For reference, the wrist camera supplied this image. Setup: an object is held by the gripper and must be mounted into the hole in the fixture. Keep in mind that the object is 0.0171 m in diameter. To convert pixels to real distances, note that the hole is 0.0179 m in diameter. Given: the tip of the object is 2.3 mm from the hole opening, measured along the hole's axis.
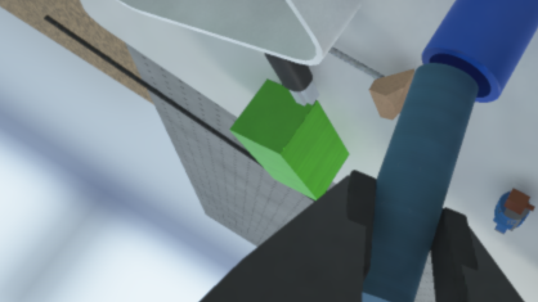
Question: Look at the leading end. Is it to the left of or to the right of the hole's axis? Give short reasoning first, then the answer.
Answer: Leading end at (446, 82), hole at (459, 76)
Gap along the axis ≈ 2.3 mm
Pushed straight in, it lands at (450, 75)
Its miss has a component of 8.4 px to the left
Scale that way ≈ 3.86 px/mm
Offset = 8.4 / 3.86 = 2.2 mm
So: left

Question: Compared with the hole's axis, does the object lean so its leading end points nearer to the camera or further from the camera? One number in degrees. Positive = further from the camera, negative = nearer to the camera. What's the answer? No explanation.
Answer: 4

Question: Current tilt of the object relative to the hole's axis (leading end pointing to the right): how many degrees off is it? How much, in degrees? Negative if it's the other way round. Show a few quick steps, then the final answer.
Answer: Leading end at (446, 82)
50 mm back along its center line: (384, 267)
If it were straight, that would be at (344, 250)
The difference has a component of 43.2 px to the right
At about 4.42 px/mm, that's 43.2 / 4.42 = 9.8 mm
Its back end leans asin(9.8 / 50) = 11° that way, so its leading end points to the left
So: -11

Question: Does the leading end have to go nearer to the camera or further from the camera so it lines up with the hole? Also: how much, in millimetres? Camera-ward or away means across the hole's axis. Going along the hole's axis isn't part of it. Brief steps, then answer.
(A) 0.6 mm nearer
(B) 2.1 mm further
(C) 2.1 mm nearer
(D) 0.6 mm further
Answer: Leading end at (446, 82), hole at (459, 76)
Gap along the axis ≈ 2.3 mm
Pushed straight in, it lands at (450, 75)
Its miss has a component of 3.6 px further from the camera
Scale that way ≈ 1.74 px/mm
Offset = 3.6 / 1.74 = 2.1 mm
So: C
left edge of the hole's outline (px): (429, 58)
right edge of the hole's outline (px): (489, 94)
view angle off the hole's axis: 63°
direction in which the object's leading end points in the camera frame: [0.30, -0.86, 0.42]
